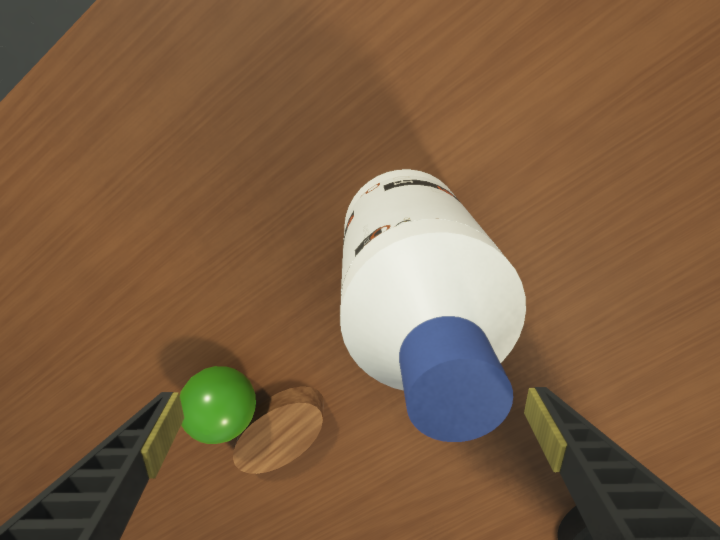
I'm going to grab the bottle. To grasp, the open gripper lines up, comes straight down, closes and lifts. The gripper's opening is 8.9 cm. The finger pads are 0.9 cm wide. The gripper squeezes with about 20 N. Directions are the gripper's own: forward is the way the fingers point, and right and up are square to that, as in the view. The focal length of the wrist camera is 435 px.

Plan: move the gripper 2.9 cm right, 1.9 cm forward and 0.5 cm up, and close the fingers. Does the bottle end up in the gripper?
Yes
